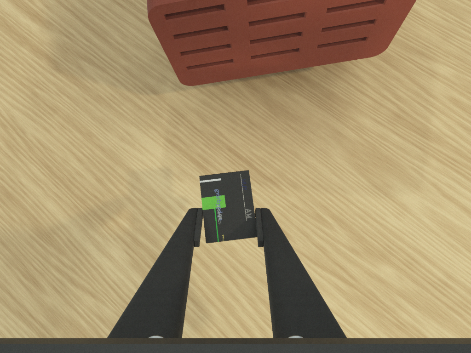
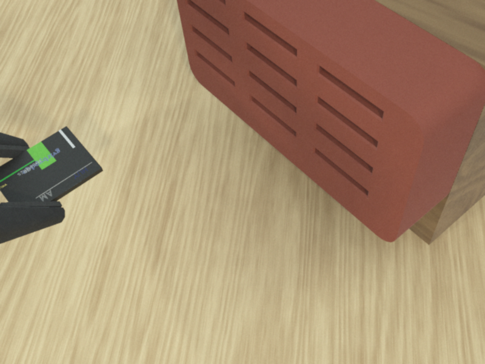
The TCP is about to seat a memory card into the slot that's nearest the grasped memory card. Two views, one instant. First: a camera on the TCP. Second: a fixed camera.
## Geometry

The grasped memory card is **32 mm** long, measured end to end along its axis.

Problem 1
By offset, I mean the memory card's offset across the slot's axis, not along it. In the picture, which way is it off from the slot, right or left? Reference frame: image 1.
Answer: right
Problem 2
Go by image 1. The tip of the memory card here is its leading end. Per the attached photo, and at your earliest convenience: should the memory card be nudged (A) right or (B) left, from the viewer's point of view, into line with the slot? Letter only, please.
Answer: B
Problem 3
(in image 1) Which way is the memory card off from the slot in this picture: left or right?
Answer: right
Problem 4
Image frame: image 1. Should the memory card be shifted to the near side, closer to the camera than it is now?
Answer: No
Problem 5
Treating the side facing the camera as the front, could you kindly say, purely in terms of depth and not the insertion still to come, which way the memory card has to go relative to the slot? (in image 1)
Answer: Toward the back
